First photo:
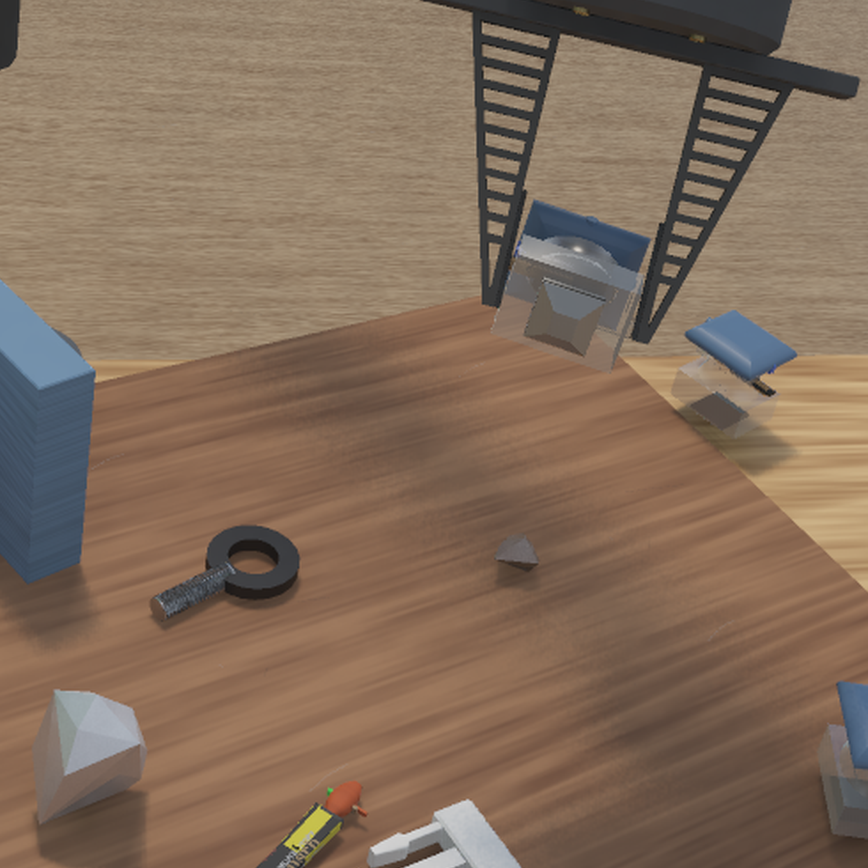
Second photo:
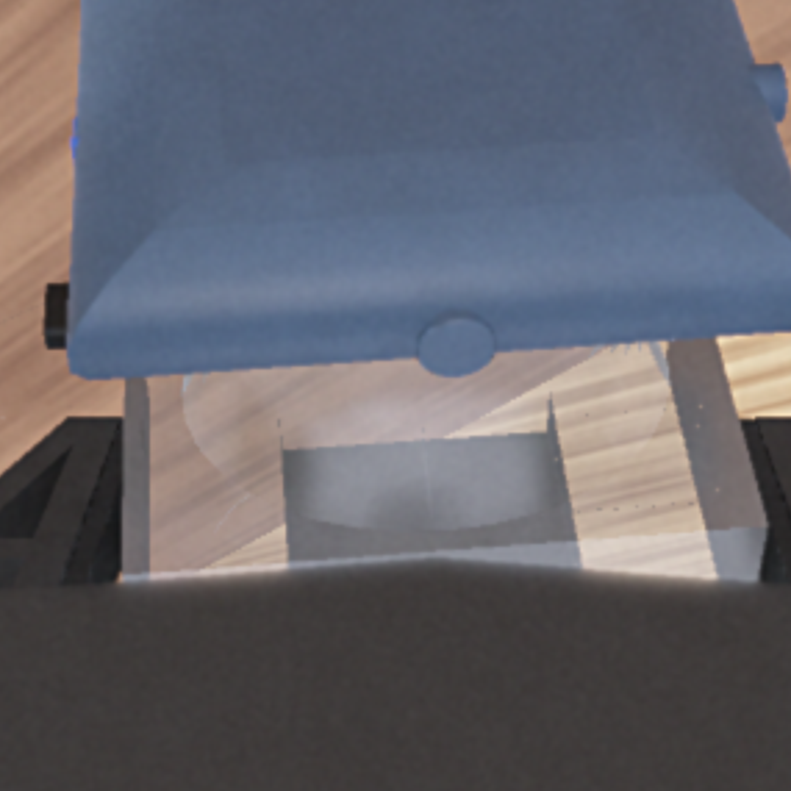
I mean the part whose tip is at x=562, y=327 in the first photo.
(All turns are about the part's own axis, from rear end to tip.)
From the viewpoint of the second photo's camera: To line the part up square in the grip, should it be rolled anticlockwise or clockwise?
clockwise
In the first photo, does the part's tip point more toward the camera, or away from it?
toward
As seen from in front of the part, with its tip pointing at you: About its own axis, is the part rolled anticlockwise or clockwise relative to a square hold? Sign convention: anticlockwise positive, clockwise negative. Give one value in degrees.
-6
